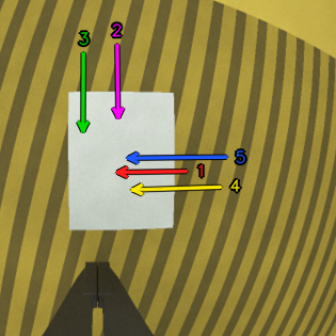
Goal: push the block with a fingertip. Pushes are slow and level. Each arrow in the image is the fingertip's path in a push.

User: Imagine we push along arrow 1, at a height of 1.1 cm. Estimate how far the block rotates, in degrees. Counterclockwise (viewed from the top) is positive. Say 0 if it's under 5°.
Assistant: -24
